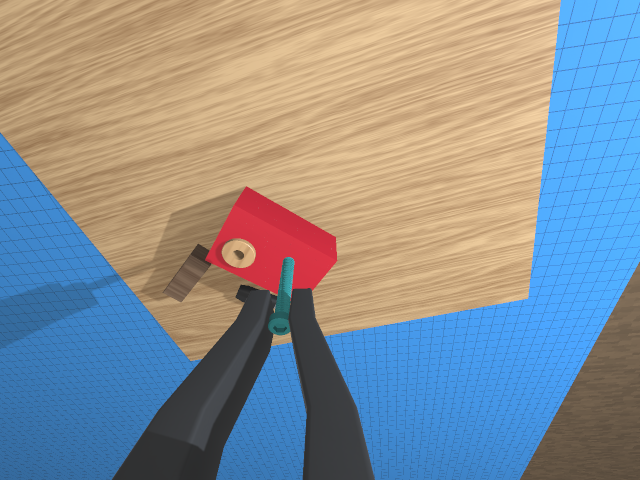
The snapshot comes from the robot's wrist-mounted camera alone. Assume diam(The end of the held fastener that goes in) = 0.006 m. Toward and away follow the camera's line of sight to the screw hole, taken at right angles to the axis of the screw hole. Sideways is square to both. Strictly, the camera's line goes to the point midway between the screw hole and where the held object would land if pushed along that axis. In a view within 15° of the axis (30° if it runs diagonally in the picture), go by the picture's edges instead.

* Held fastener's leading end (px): [288, 261]
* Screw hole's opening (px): [238, 255]
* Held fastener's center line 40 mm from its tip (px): [280, 321]
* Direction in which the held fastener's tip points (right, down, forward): [-0.02, -0.52, 0.85]
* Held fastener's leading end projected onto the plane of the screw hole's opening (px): [293, 234]
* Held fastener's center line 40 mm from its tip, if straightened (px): [277, 321]
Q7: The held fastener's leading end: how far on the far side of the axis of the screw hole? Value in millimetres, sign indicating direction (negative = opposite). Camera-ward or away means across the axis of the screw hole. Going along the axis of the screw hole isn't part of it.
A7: -26.4
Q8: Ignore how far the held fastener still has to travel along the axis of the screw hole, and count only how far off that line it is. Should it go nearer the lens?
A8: No
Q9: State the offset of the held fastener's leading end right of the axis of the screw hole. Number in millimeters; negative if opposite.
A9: 27.3
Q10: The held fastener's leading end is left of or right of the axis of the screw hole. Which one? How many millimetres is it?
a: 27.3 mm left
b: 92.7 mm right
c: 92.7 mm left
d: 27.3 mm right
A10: d
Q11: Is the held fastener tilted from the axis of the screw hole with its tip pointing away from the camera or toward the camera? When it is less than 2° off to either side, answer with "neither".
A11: neither
